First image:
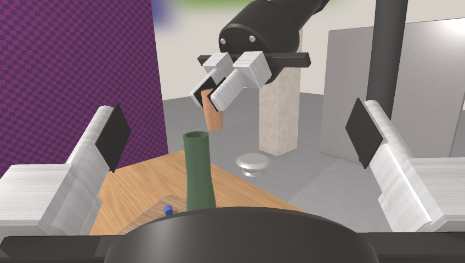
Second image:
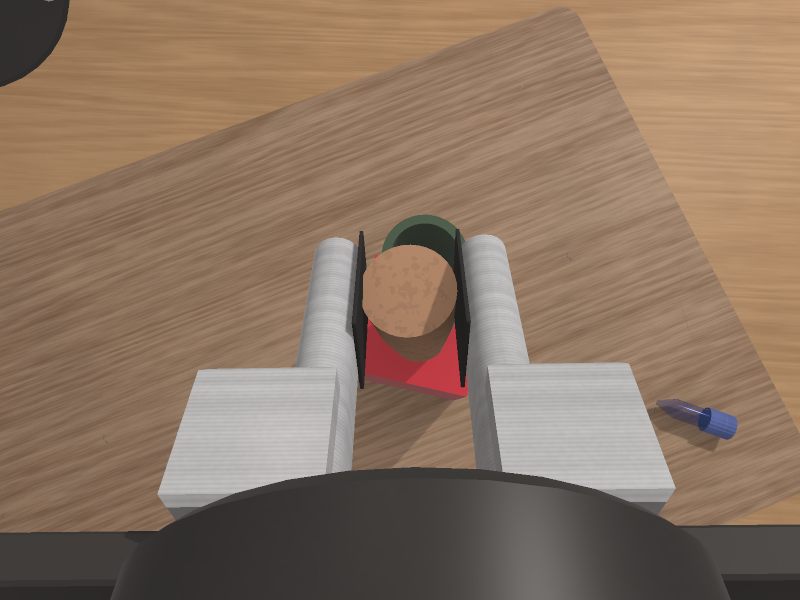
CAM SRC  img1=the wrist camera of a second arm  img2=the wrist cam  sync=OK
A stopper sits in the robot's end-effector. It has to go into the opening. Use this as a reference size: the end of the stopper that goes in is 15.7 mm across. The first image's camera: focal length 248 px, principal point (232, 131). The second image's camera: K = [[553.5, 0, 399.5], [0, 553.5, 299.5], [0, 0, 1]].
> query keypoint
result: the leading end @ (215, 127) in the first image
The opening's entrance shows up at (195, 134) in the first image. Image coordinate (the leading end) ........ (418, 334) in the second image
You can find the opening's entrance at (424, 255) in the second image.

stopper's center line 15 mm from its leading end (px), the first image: (213, 111)
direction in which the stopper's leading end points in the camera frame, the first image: [0.06, 0.91, 0.41]
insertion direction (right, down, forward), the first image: [0.03, 0.95, 0.30]
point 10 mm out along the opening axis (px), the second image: (425, 243)
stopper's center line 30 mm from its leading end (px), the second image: (408, 293)
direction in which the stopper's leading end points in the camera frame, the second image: [0.09, 0.30, 0.95]
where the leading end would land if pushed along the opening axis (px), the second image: (418, 335)
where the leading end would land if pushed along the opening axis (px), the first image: (215, 129)

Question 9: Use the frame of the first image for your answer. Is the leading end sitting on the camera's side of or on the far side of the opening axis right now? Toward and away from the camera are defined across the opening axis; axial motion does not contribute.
far side

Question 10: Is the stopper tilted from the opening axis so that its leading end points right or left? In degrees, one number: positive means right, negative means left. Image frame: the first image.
2

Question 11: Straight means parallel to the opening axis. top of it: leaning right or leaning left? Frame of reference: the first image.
left

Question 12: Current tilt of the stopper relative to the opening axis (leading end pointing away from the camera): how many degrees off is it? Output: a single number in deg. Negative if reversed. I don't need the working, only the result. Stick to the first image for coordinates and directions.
7

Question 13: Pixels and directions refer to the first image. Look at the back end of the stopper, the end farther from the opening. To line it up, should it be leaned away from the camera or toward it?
Away

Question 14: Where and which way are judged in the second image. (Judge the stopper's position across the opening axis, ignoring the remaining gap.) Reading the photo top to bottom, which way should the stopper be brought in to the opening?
Toward the top
